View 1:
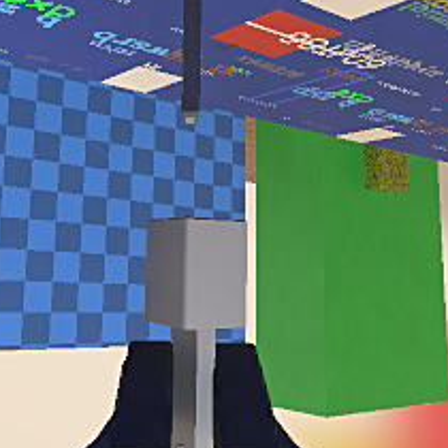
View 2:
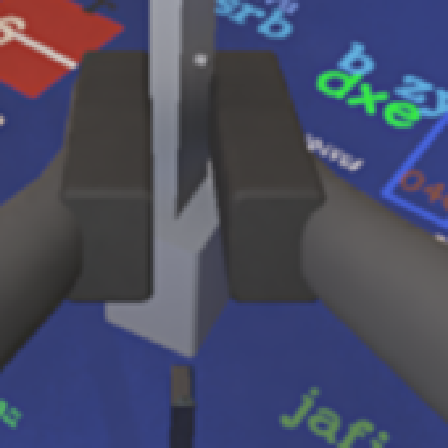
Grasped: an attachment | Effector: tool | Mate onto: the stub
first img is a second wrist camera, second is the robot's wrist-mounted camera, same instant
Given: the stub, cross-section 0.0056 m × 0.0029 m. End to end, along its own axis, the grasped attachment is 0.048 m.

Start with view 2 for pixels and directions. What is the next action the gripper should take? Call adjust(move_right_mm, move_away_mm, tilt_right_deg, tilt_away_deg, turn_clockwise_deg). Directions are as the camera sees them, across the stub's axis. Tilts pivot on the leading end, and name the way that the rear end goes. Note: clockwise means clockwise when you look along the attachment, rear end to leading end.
adjust(1.2, 0.1, 0, -3, -28)
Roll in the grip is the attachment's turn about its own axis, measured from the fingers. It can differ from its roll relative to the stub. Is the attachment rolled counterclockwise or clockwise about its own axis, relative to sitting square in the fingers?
Clockwise
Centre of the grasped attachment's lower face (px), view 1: [195, 219]
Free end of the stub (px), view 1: [190, 120]
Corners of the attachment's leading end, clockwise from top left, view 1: [145, 219], [186, 216], [249, 220], [203, 222]
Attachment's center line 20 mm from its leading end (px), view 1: [193, 349]
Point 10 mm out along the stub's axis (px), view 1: [189, 180]
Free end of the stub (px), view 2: [183, 381]
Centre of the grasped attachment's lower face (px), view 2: [175, 296]
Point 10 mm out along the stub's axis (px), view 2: [185, 330]
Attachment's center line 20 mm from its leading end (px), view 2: [179, 165]
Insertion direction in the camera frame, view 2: [0.01, 0.81, 0.58]
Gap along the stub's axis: 16.3 mm
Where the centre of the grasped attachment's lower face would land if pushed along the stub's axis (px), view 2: [173, 381]
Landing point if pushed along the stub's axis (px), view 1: [197, 120]
